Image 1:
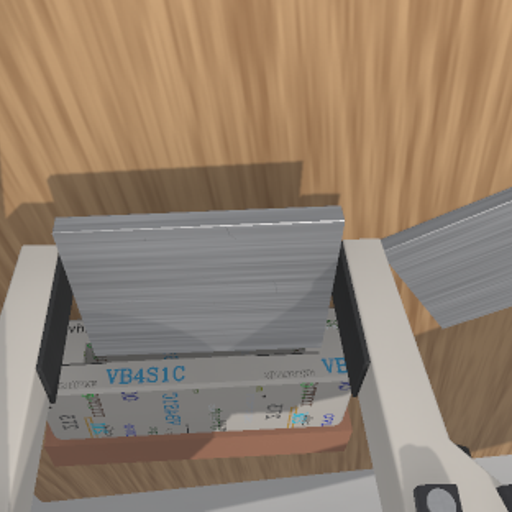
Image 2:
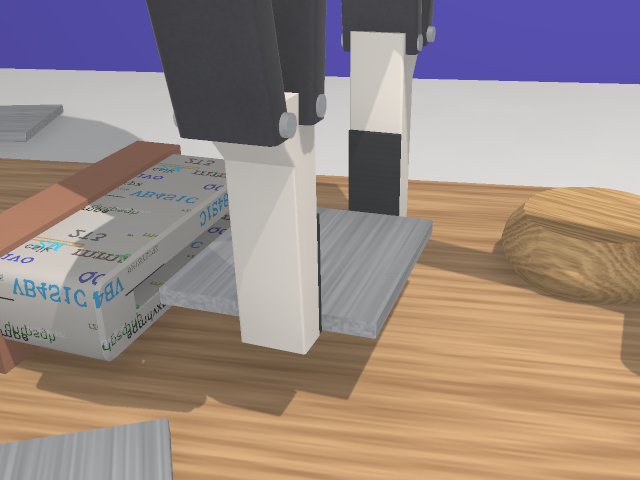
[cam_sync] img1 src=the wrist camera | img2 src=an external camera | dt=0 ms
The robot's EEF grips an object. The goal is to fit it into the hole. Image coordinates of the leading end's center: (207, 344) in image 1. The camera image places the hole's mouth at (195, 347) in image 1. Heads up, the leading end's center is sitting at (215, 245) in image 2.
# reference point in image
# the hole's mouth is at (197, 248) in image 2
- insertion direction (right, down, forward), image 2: [-0.93, -0.13, 0.33]
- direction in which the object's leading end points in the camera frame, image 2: [-0.94, -0.12, 0.31]
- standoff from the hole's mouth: 8.5 mm
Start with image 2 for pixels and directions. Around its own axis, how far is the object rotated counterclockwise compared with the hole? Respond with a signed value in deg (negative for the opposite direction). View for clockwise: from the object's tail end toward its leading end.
-1
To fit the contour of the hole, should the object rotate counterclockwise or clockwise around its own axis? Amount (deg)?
counterclockwise, 1°
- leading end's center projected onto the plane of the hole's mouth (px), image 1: (208, 359)
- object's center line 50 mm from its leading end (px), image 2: (386, 268)
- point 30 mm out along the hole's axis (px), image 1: (192, 291)
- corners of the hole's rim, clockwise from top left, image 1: (86, 342), (302, 332), (305, 351), (83, 362)
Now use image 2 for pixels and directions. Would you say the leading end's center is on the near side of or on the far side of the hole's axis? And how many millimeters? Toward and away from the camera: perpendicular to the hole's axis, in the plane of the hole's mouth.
near side, 5.1 mm
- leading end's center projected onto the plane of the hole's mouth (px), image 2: (189, 241)
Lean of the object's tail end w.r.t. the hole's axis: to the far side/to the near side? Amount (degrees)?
far side, 1°
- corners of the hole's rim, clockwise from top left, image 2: (134, 290), (244, 199), (246, 216), (137, 310)
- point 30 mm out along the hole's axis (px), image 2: (291, 262)
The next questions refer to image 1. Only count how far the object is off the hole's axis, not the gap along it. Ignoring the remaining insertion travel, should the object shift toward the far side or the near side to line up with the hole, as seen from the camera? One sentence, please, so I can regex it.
It should shift toward the far side.
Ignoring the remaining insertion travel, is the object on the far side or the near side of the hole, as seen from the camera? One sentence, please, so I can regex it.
It is on the near side.
